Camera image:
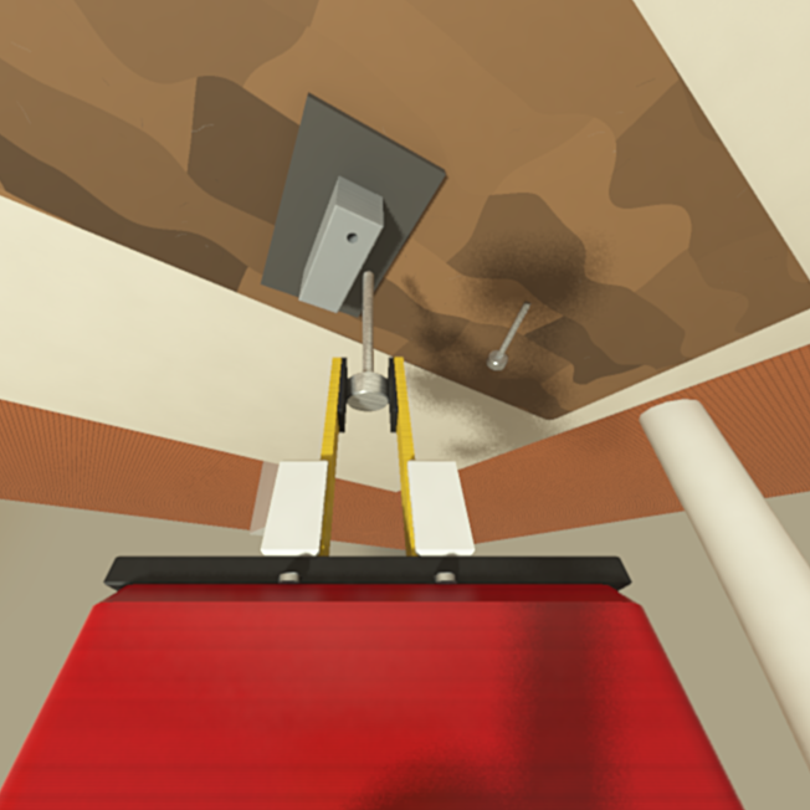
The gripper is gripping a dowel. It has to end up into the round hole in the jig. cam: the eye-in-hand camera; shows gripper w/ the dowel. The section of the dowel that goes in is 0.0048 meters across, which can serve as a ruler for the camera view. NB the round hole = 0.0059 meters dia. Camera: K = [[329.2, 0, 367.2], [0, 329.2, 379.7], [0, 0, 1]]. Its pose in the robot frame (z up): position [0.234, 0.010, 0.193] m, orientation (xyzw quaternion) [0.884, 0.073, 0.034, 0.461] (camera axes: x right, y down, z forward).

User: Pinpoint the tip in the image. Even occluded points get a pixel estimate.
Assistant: [368, 274]
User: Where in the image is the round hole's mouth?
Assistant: [352, 238]
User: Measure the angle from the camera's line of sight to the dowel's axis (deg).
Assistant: 40.3
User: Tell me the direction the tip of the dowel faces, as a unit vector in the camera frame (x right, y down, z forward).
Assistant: [0.01, -0.85, 0.53]
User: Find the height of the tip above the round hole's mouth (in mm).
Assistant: 19.9
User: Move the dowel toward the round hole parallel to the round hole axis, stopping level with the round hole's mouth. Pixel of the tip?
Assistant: [368, 251]
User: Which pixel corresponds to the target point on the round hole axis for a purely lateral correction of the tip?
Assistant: [350, 261]
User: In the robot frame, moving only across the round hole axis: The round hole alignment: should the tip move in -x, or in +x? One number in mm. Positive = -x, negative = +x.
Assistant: 9.5
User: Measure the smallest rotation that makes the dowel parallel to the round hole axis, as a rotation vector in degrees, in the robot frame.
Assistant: [-3, -1, 0]
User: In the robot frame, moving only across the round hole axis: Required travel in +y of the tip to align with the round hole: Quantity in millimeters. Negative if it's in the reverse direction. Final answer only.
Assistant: 6.0
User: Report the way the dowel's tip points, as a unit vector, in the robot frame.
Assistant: [-0.01, 0.05, -1.00]
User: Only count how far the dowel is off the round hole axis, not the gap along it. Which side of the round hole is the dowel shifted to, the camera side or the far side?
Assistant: The far side, 7.1 mm.
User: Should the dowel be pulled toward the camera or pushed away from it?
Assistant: pulled
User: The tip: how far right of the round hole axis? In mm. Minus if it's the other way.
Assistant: 8.8
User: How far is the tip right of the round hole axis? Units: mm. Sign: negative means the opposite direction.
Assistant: 8.8
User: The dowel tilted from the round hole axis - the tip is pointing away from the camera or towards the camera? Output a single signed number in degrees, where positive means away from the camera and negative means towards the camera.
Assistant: -2.9
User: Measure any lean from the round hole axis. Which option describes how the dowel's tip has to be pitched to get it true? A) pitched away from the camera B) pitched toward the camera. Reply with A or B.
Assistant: A
